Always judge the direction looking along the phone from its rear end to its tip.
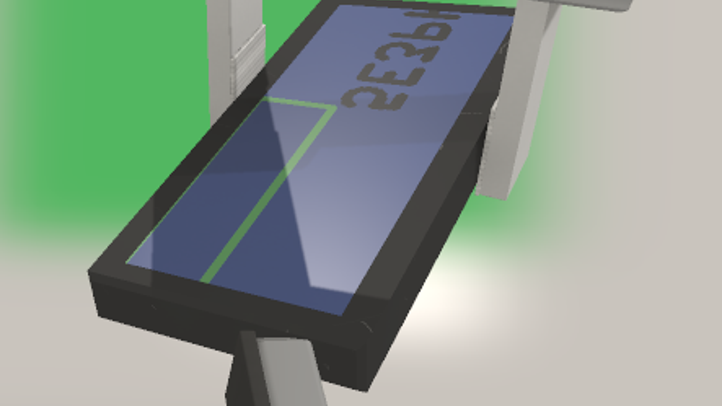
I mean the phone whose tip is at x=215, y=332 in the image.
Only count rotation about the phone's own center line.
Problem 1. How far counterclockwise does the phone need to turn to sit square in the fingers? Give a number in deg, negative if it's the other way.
5.2
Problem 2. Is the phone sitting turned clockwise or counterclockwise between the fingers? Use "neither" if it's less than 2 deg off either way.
clockwise
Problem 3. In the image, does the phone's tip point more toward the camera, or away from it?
toward
